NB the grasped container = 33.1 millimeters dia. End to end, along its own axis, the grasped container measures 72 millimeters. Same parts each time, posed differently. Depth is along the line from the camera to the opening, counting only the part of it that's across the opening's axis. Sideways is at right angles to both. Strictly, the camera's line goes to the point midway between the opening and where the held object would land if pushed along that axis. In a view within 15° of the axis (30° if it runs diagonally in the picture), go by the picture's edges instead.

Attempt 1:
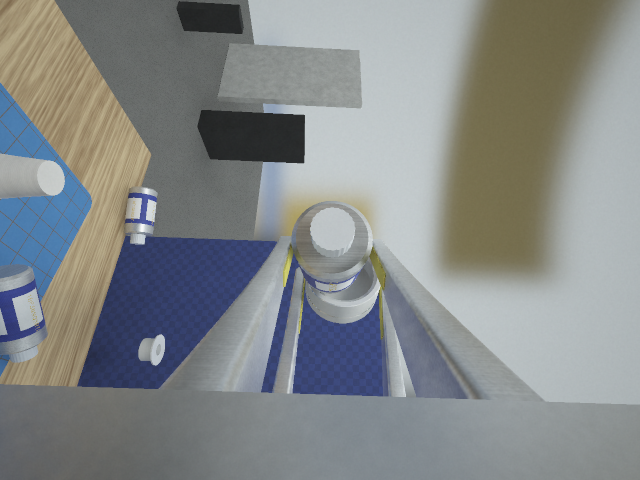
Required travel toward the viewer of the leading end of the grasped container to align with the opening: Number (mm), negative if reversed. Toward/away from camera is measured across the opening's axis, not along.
-1.1
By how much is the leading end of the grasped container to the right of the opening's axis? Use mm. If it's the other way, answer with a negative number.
-8.3

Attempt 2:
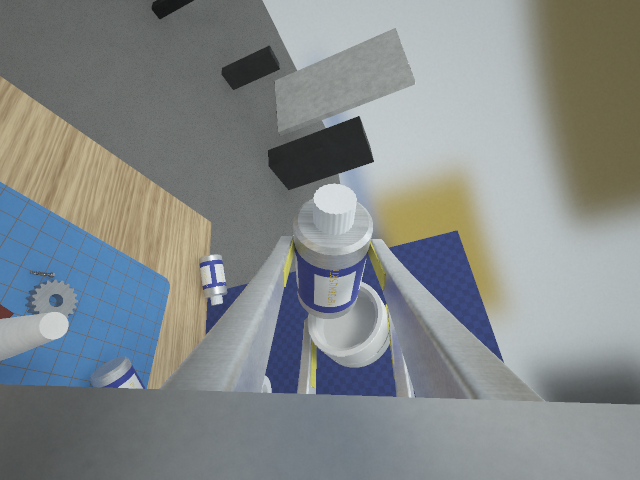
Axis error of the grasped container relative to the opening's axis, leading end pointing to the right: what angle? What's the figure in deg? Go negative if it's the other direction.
-20.5
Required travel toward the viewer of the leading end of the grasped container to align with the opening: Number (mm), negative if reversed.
7.7

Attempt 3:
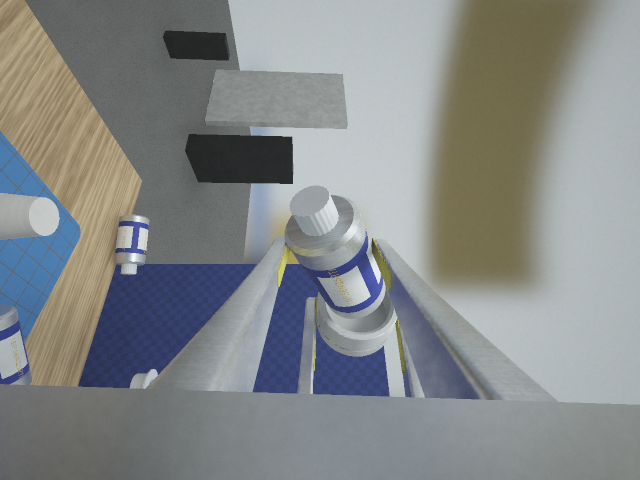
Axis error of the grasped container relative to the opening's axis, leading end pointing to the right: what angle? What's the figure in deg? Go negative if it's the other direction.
19.5
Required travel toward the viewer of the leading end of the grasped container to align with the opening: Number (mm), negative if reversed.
0.5
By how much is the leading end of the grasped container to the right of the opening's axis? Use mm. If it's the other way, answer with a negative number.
-2.2

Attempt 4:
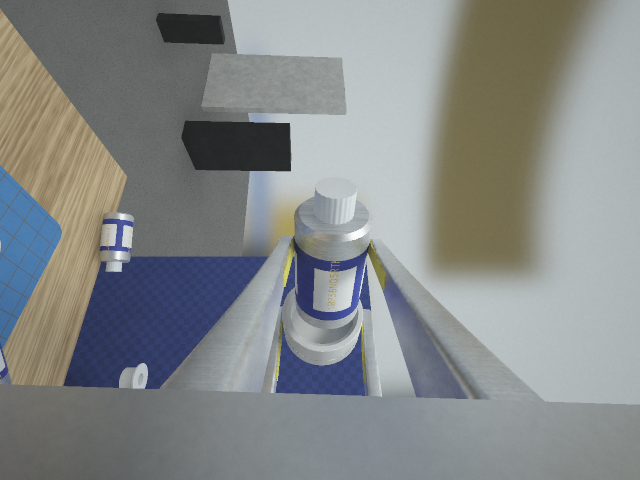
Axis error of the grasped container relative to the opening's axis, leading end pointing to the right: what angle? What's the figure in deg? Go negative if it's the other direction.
-0.2
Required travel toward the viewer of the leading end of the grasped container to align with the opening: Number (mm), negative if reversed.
-1.9
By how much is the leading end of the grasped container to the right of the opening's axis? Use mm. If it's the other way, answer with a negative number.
1.8

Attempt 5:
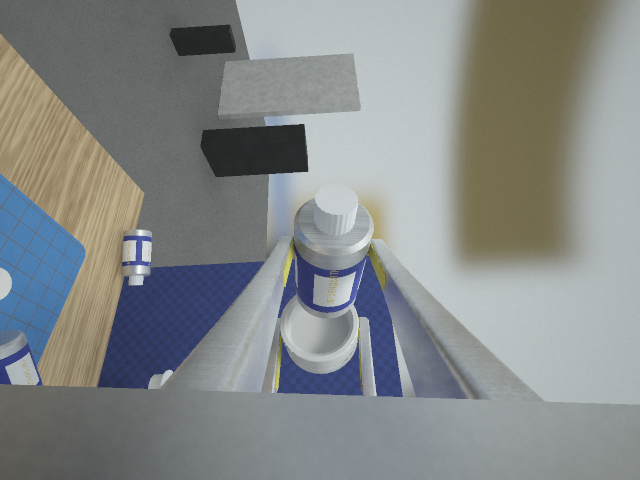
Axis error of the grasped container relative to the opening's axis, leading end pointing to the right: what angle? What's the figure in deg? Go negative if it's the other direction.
-6.3
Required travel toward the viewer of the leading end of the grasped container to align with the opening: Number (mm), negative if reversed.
8.1
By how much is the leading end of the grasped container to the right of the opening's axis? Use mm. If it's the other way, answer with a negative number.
6.4

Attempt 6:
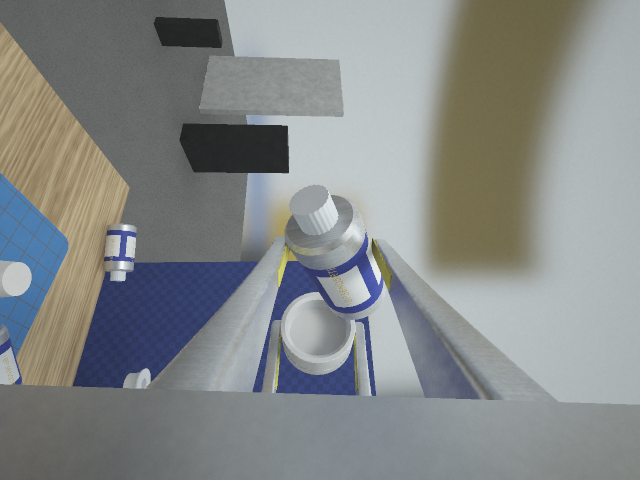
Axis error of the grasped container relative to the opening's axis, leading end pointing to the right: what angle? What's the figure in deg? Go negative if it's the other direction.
20.9
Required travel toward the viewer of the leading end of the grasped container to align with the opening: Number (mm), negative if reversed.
7.3
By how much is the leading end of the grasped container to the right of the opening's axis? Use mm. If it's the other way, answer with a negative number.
19.4

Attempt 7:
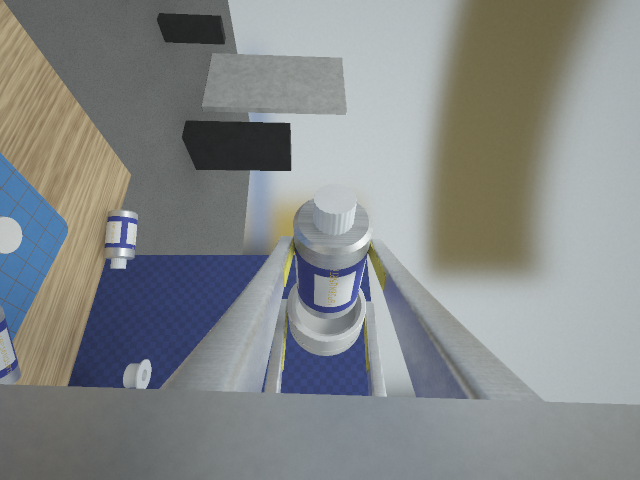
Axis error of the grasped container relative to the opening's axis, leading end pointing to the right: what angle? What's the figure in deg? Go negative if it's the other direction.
0.0
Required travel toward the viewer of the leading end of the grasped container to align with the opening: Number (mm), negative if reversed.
0.0
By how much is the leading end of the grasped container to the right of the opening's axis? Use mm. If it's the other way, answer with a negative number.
0.0

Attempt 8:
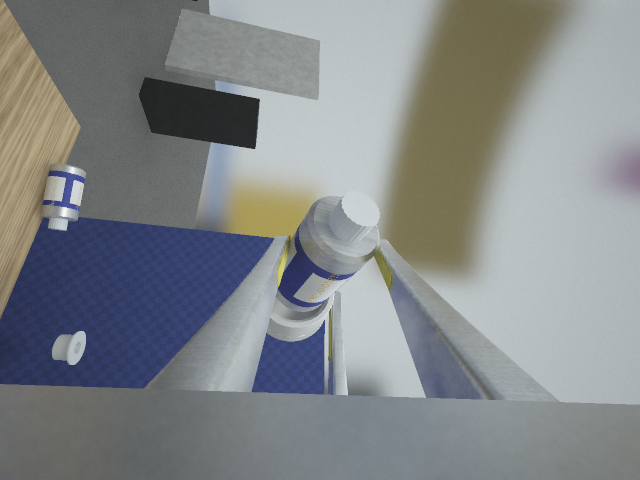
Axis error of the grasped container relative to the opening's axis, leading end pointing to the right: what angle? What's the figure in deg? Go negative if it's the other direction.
-11.2
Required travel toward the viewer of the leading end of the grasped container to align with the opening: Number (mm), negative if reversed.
-0.8
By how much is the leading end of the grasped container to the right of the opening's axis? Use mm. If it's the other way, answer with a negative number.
1.0
